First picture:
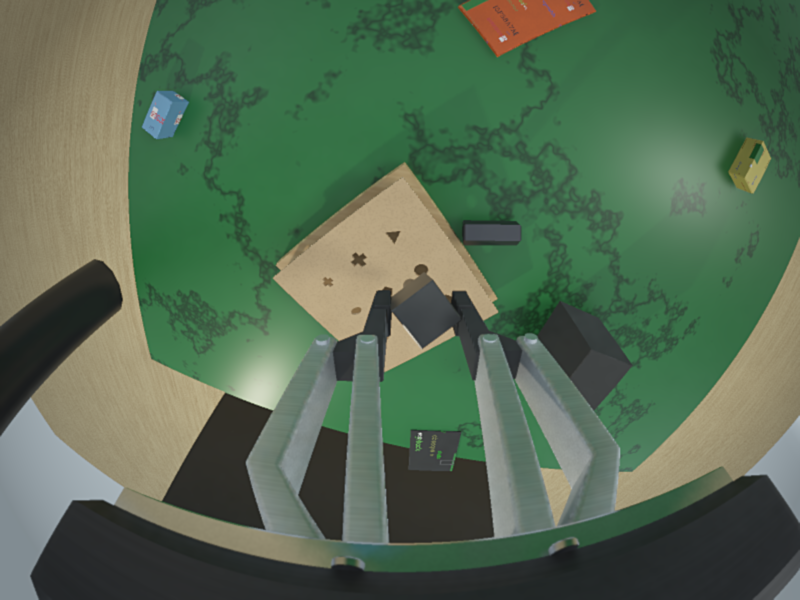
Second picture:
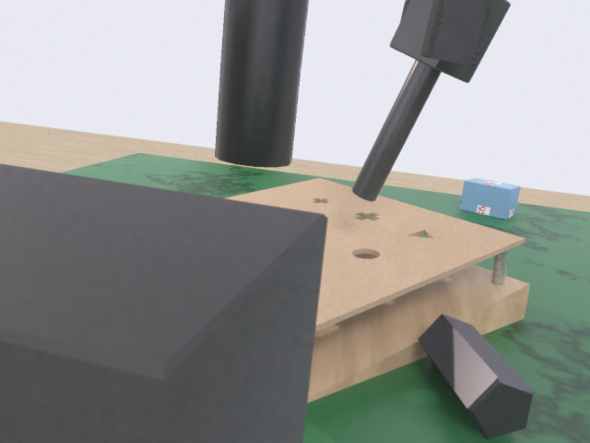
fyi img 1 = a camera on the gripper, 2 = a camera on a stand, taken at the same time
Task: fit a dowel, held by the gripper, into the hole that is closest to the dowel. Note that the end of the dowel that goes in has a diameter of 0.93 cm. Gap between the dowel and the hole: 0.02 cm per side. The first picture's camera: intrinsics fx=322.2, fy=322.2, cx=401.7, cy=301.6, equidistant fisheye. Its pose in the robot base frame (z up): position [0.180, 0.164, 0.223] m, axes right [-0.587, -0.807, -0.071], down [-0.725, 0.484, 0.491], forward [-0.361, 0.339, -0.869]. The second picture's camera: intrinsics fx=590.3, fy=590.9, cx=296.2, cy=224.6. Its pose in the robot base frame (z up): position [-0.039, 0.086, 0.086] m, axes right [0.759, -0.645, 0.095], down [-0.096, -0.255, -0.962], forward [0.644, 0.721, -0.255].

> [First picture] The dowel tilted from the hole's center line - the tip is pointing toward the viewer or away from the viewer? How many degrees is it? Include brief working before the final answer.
Tip at x=410, y=286
50 mm back along its center line: x=419, y=302
If it were straight, that would be at x=412, y=340
The difference has a component of 31.6 px toward the viewer
At about 1.64 px/mm, that's 31.6 / 1.64 = 19.3 mm
Its tail end leans asin(19.3 / 50) = 23° that way, so its tip points away from the viewer
Final answer: Away, 23°
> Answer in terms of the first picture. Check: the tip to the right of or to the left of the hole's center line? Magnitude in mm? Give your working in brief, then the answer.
Tip at x=410, y=286, hole at x=421, y=270
Gap along the axis ≈ 18.8 mm
Pushed straight in, it lands at x=409, y=271
Its miss has a component of 11.5 px to the left
Scale that way ≈ 1.5 px/mm
Offset = 11.5 / 1.5 = 7.7 mm
Final answer: Left, 7.7 mm
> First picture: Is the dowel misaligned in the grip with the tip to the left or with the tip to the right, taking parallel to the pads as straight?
Left
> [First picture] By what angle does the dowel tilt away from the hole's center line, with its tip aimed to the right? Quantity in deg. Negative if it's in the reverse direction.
-6
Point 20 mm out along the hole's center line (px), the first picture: x=422, y=286
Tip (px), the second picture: x=363, y=195
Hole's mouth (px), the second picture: x=366, y=253
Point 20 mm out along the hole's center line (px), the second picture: x=368, y=198
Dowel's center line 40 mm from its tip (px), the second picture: x=416, y=89
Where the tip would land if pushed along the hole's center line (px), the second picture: x=360, y=245
